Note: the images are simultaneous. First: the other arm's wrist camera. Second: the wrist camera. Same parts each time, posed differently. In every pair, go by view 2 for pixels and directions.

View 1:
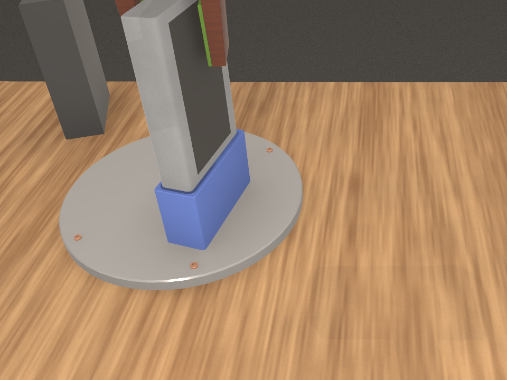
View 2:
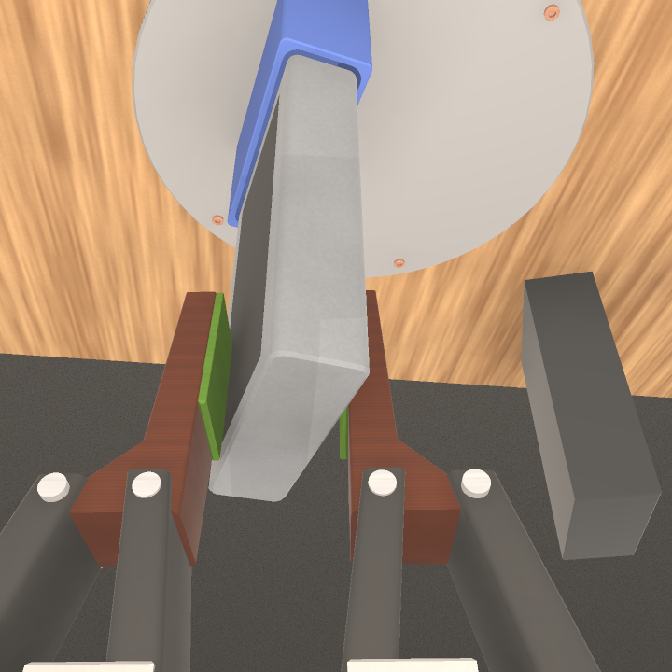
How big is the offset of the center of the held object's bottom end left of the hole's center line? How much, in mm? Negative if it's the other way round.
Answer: 0

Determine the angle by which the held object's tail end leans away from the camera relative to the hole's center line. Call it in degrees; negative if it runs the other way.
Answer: 0
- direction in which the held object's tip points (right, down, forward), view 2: [-0.01, -0.80, 0.60]

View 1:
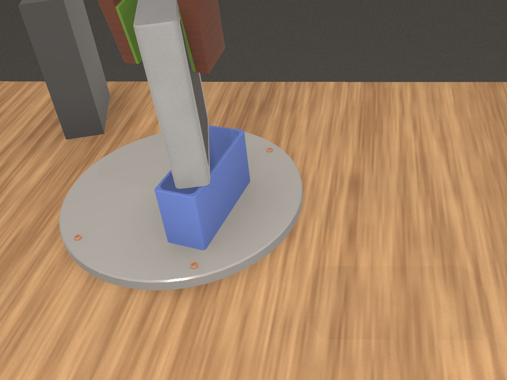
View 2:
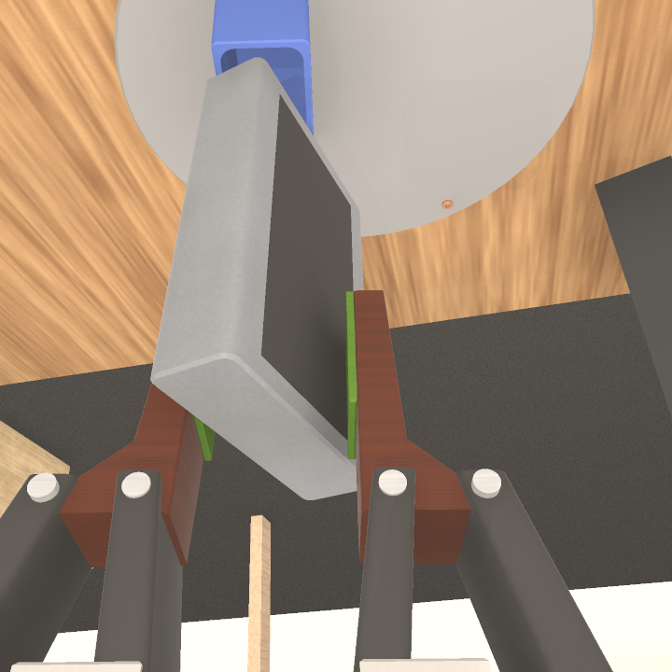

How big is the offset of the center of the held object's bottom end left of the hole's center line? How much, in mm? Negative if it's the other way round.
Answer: -5

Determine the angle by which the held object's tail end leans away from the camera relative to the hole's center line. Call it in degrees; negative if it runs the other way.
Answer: -5
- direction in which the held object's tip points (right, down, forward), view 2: [-0.01, -0.80, 0.60]

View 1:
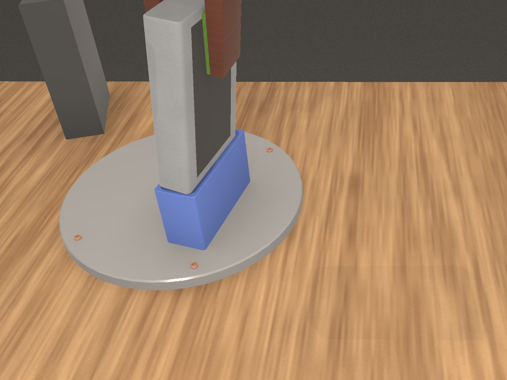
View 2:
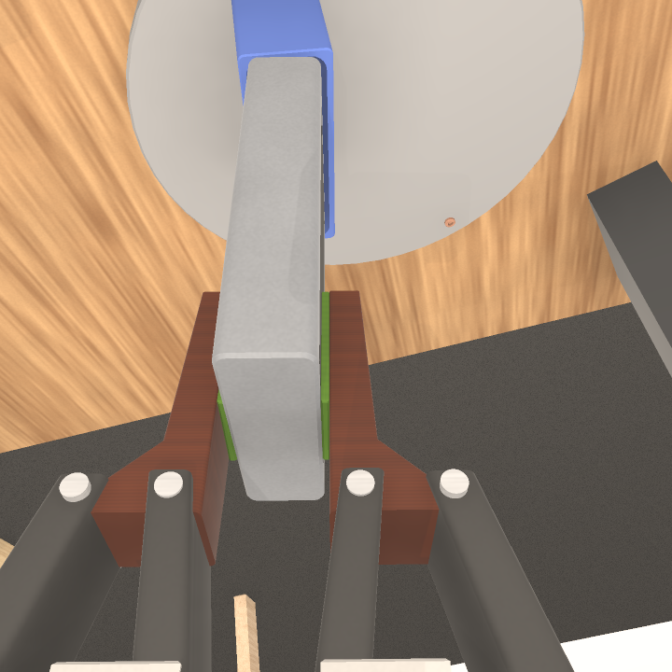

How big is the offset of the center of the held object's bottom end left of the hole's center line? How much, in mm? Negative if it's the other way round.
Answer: 0

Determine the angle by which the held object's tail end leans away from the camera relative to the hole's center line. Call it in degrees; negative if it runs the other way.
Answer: 0
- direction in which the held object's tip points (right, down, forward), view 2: [-0.01, -0.80, 0.60]

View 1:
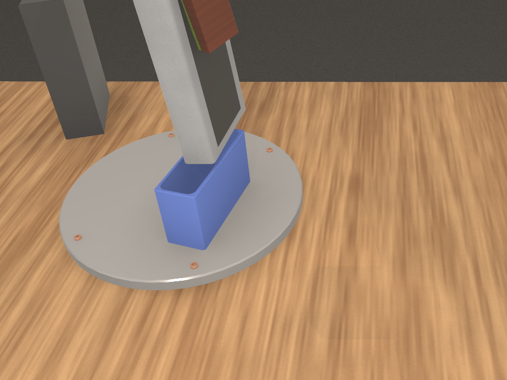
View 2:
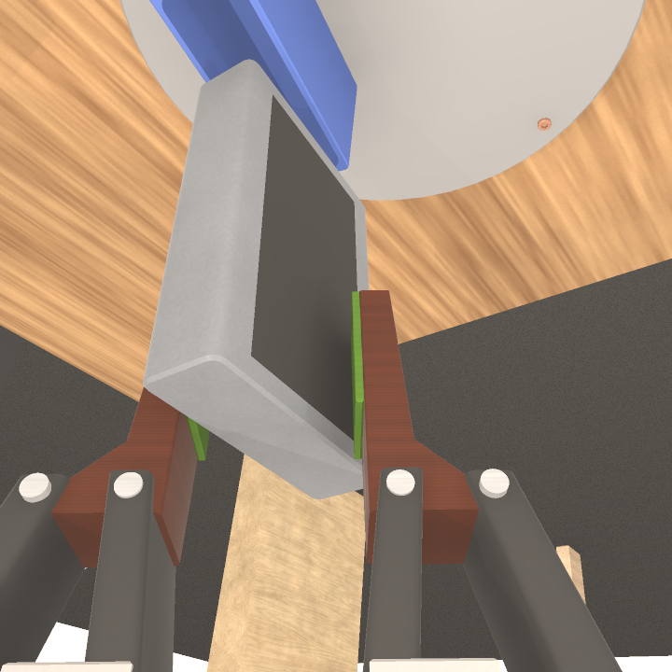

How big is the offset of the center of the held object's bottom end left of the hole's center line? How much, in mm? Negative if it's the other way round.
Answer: -11

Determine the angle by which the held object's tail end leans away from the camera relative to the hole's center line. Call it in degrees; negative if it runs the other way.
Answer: -4
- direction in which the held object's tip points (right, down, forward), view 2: [-0.01, -0.80, 0.60]

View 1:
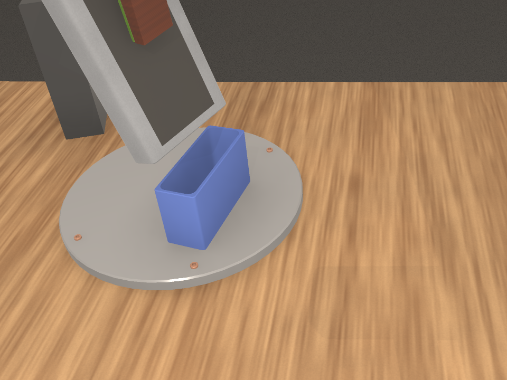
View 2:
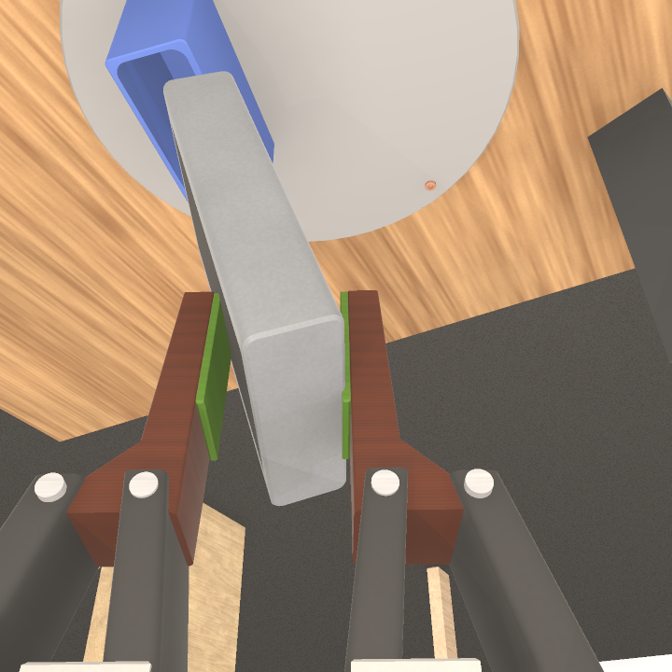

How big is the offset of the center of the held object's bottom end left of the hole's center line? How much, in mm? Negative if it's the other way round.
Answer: -6

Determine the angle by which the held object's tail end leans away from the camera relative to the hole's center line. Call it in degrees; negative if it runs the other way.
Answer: -10
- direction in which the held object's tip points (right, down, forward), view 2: [-0.31, -0.71, 0.63]

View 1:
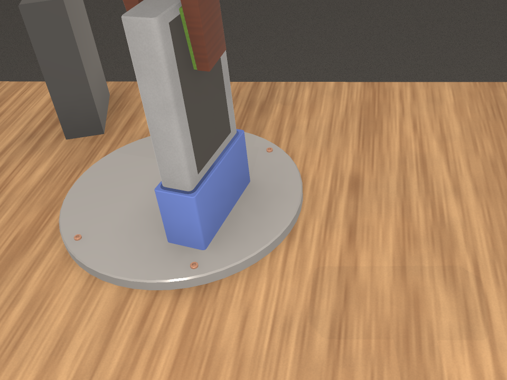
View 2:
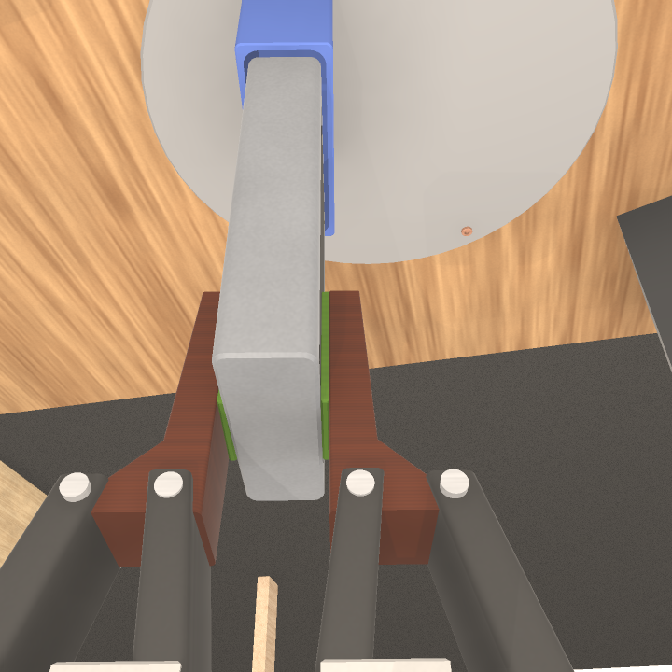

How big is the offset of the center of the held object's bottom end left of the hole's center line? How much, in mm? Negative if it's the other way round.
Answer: 0

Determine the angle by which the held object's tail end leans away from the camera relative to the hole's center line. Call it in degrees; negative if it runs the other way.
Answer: 0
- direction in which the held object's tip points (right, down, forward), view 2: [-0.01, -0.80, 0.60]
